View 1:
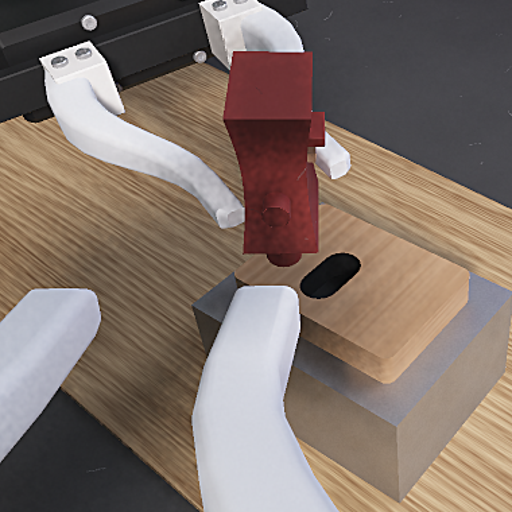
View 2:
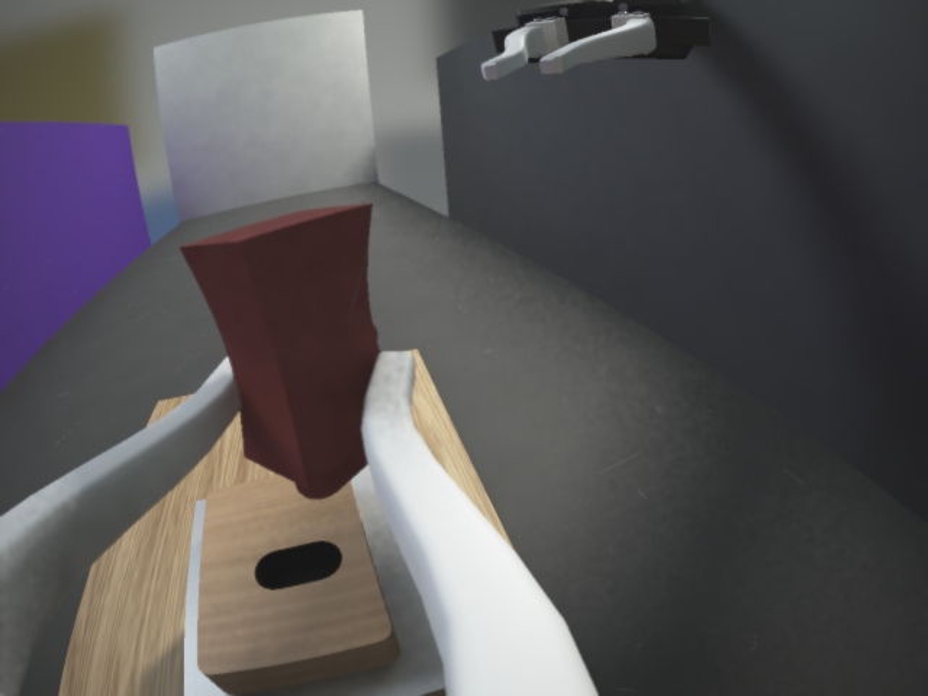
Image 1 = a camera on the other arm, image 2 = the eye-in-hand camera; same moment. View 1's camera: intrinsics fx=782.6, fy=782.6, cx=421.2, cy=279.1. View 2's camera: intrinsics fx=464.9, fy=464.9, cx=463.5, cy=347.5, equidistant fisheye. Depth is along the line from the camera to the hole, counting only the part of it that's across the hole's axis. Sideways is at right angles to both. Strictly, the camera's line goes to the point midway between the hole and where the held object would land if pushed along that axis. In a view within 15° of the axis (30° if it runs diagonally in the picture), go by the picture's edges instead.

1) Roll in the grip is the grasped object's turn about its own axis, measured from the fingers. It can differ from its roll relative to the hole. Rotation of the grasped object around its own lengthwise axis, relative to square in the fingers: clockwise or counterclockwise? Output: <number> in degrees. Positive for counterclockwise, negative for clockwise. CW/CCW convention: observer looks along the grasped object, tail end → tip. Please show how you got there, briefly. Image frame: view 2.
Across its tip, its midline runs from x=306, y=497 to x=365, y=447
Square in the fingers, that would run from x=327, y=501 to x=345, y=445
So it's rolled about 31° clockwise
=> -31
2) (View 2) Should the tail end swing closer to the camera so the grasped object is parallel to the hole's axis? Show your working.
If it were straight, the grasped object would be seen about 50° from end-on
It's seen about 54° from end-on
Its tail end leans 54 - 50 = 4° farther from the camera, so its tip points closer to the camera
=> Yes
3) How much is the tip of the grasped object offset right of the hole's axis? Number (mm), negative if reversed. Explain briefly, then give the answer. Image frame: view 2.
Tip at x=337, y=471, hole at x=297, y=564
Gap along the axis ≈ 28.7 mm
Pushed straight in, it lands at x=362, y=548
Its miss has a component of 66.7 px right
Scale that way ≈ 3.61 px/mm
Offset = 66.7 / 3.61 = 18.5 mm
=> 18.5
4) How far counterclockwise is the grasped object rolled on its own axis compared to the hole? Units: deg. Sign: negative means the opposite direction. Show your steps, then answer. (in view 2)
Across its tip, its midline runs from x=306, y=497 to x=365, y=447
Matched to the hole, that would run from x=294, y=481 to x=380, y=460
So it's rolled about 40° counterclockwise
=> 40
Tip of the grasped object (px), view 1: x=285, y=242
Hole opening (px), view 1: x=330, y=275
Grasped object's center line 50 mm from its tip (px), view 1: x=272, y=106
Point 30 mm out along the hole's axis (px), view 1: x=323, y=208
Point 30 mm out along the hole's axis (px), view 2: x=259, y=486
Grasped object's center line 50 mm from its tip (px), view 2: x=282, y=257
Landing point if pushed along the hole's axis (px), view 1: x=295, y=306
